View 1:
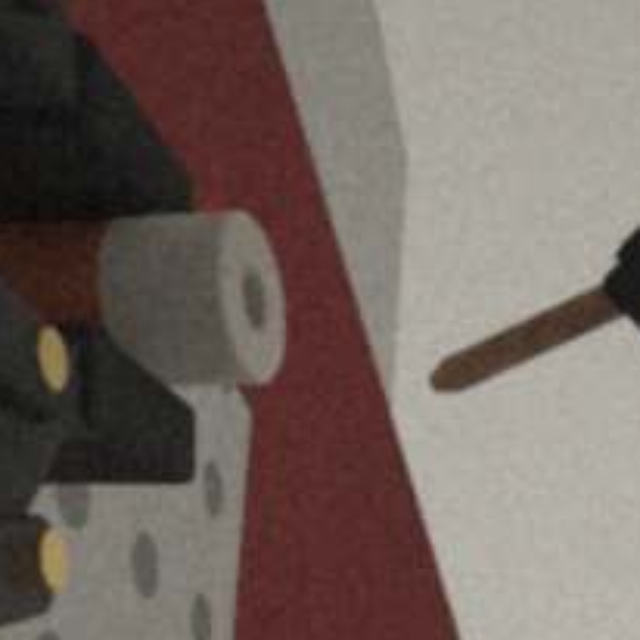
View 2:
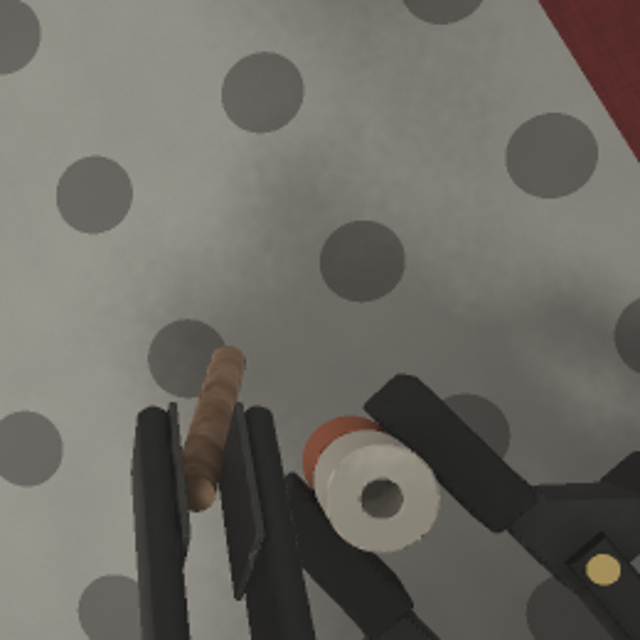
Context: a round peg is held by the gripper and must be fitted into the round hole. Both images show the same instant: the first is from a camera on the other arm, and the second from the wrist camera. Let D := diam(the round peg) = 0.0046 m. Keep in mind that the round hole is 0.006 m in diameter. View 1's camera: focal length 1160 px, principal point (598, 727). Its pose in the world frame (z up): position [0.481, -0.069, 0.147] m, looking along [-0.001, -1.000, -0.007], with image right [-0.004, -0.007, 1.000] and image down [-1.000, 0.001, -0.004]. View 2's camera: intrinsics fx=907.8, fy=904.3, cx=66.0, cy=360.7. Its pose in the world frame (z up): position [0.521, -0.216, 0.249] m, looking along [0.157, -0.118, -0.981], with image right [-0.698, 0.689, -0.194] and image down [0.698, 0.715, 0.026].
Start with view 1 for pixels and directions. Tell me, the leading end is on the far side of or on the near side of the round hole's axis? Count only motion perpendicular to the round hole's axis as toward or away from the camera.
Far side
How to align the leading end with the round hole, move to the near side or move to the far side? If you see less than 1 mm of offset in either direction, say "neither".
Near side
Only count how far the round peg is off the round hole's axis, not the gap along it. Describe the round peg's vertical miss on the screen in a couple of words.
Too far down
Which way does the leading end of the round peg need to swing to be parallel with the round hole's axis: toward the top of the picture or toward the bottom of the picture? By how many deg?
21 degrees up
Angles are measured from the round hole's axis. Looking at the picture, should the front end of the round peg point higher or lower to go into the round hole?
higher
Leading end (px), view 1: (432, 384)
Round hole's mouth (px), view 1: (256, 298)
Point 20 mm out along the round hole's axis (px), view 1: (452, 288)
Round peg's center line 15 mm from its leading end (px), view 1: (539, 334)
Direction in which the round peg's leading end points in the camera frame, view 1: [-0.91, 0.35, 0.22]
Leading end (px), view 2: (230, 353)
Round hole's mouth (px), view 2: (382, 499)
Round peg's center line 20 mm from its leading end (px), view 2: (211, 423)
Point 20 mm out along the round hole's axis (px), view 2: (417, 540)
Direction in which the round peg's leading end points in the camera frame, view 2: [0.27, -0.42, 0.87]
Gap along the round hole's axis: 10 mm
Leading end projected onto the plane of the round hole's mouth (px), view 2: (227, 346)
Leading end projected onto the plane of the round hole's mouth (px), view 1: (355, 388)
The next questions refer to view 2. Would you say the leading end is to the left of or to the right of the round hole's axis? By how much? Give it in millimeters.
23 mm left
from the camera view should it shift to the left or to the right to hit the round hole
to the right
